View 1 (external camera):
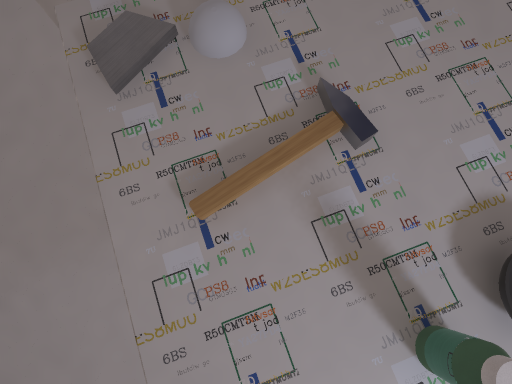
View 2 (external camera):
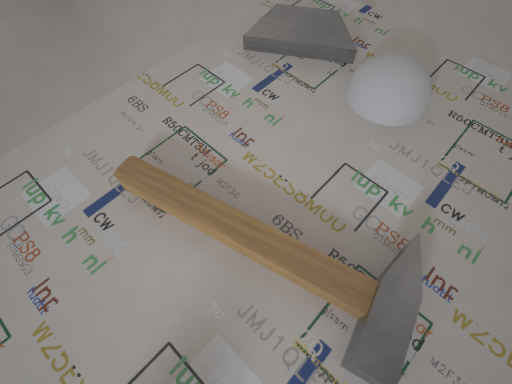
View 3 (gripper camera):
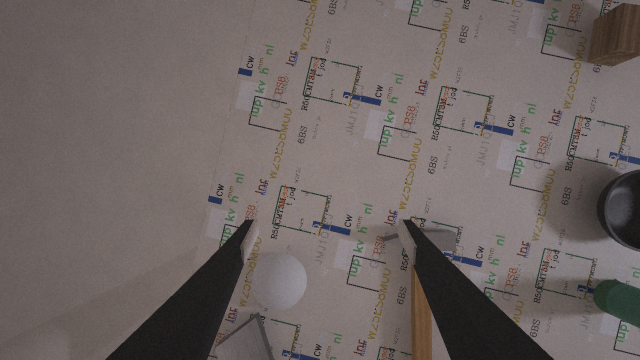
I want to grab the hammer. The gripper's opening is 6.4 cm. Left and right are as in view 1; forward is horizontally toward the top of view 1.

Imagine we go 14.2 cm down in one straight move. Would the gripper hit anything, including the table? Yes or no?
No
